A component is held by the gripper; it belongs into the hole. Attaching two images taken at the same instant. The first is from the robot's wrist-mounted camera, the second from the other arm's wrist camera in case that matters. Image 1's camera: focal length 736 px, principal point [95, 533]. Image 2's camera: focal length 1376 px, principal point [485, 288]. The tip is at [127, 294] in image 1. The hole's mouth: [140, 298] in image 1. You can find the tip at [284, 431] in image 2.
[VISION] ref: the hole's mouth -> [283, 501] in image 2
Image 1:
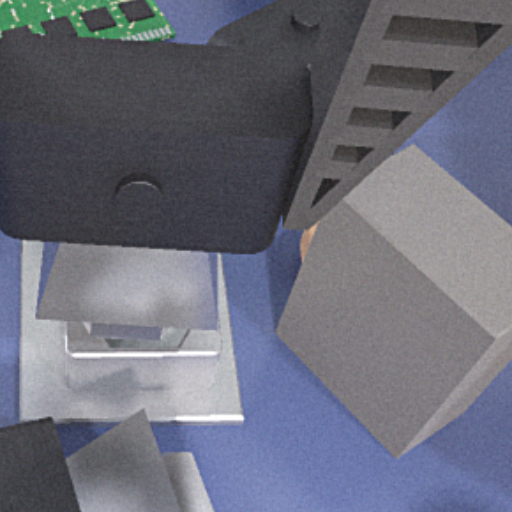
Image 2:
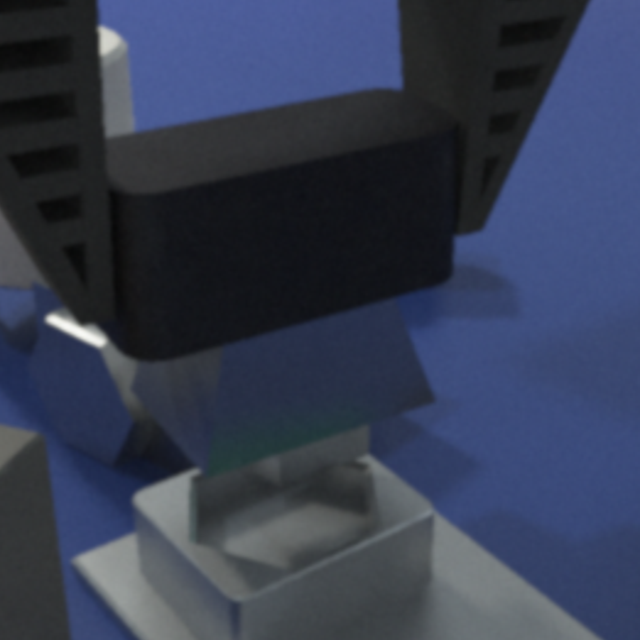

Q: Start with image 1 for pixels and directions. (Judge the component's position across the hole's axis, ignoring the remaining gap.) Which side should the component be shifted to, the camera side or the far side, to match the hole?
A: The far side, 6.4 mm.

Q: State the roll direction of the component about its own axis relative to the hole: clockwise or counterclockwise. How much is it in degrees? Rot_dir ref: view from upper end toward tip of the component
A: clockwise, 5°

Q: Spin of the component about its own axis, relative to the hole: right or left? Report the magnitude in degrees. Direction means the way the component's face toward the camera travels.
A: left, 5°

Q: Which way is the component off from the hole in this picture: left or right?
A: left
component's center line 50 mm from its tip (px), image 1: [147, 91]
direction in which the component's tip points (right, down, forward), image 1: [-0.03, 0.39, 0.92]
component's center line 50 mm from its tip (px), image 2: [274, 144]
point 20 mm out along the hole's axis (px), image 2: [280, 395]
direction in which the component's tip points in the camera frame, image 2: [-0.04, 0.89, 0.46]
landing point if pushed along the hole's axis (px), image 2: [285, 475]
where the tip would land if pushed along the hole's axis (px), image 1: [125, 318]
